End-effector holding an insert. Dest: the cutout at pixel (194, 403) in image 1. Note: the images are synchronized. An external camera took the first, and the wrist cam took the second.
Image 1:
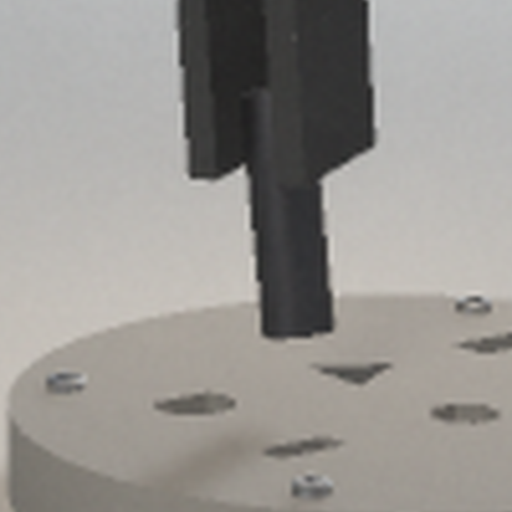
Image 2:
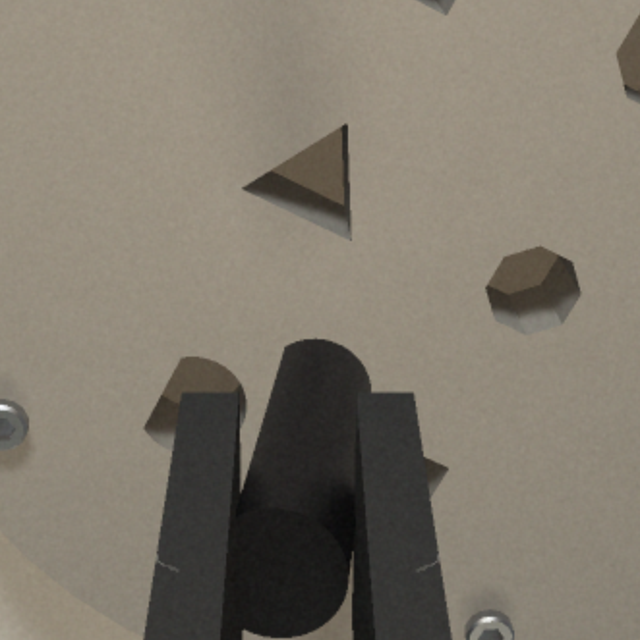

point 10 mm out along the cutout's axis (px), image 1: (193, 333)

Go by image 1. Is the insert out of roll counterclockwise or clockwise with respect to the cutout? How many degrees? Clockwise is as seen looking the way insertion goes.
27° counterclockwise
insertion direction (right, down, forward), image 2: [-0.03, -0.33, 0.94]
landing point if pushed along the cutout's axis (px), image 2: (311, 346)
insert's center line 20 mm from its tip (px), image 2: (295, 486)
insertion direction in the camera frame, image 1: [0.01, 0.99, 0.16]

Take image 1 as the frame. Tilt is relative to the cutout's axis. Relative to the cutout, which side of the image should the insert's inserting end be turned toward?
Left

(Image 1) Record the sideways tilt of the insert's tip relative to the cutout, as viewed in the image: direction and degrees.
Right, 5°
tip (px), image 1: (296, 332)
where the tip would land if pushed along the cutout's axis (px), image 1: (297, 403)

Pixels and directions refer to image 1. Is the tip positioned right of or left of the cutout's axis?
right

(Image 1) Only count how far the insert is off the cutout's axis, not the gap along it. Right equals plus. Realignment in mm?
-14.2 mm
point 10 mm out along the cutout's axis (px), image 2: (187, 453)

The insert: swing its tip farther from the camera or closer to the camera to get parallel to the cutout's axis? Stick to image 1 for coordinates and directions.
farther

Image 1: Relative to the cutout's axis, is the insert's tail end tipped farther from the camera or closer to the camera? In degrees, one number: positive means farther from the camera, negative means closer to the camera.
7
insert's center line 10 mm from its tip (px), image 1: (289, 260)
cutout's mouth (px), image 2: (192, 406)
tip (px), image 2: (316, 390)

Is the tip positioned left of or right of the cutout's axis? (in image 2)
right

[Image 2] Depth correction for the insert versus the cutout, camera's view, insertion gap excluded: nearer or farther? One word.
farther

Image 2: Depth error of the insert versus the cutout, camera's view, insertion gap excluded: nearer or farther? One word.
nearer

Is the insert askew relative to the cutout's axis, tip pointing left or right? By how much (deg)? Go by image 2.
8° right
